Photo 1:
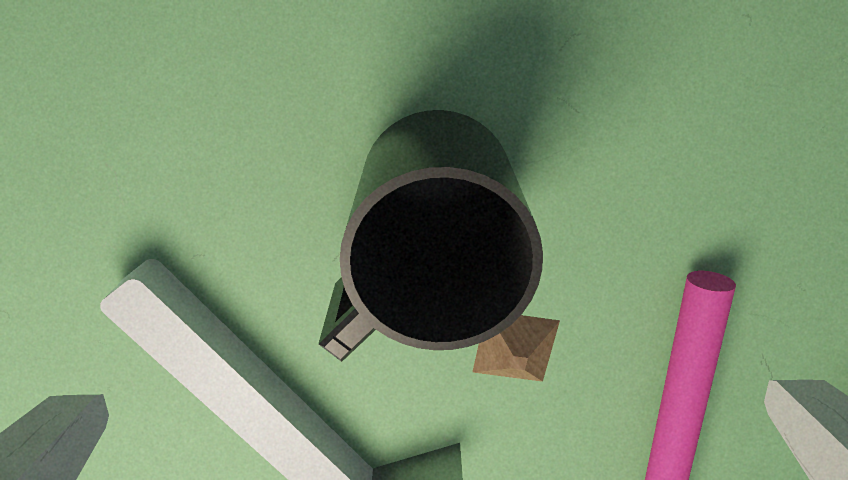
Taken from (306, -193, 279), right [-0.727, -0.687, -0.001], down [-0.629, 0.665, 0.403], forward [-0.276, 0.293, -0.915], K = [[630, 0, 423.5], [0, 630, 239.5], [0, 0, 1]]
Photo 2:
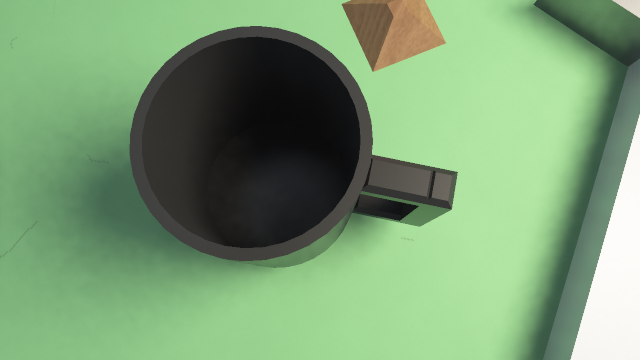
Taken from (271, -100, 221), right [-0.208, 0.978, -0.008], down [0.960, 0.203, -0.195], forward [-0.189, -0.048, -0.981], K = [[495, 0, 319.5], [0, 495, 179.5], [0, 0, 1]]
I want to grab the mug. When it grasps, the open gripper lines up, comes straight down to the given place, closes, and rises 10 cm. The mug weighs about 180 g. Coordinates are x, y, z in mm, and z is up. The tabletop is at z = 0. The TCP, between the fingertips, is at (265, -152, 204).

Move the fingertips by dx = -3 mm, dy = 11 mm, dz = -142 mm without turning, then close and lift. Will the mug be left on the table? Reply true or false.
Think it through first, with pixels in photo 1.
Open fingertips: (279, 172) and (547, 166)
Their height above the table: 62 mm
Way in: clear.
The fingers overlap it by 23 mm from their tips.
They meet a corner or a slope.
That's too steep for friction to hold.
Answer: true
